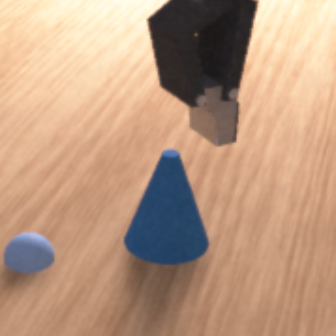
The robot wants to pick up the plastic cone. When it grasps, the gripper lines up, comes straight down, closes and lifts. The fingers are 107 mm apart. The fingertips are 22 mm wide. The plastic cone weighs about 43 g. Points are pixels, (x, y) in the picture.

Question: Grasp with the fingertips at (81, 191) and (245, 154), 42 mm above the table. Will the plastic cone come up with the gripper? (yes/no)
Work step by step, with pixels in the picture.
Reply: Way in: clear.
The fingers overlap it by 16 mm from their tips.
Width at the pads: 20 mm
Once gripped, the pads press on it about 20° from head-on.
Weight: about 43 g
Center of mass: (167, 215), 3 mm horizontally from the middle of where it's gripped
The pads can hold that.
Answer: yes
